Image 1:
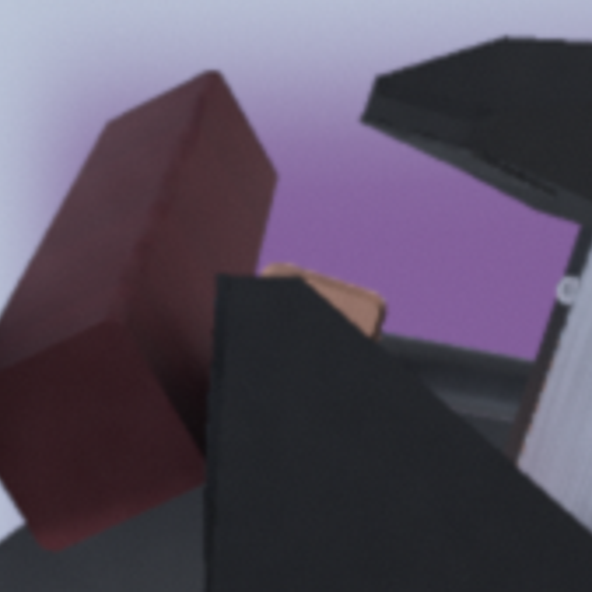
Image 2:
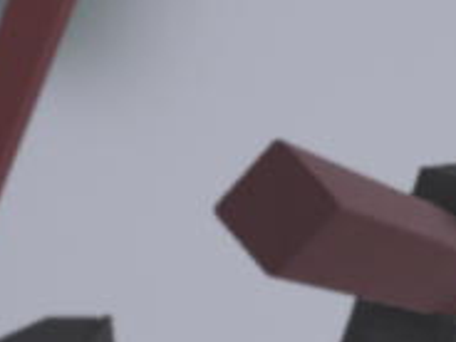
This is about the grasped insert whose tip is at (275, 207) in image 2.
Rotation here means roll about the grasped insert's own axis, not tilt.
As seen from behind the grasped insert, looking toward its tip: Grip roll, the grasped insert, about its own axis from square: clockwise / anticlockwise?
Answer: anticlockwise

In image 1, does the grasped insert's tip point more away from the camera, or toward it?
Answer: away
